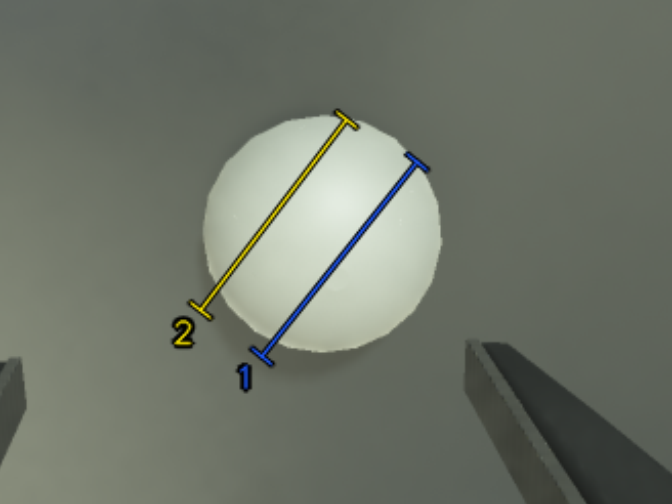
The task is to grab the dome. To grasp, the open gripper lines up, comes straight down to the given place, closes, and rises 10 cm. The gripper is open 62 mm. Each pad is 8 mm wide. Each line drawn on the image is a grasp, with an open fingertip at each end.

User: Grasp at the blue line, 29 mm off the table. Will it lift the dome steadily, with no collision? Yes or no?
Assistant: No
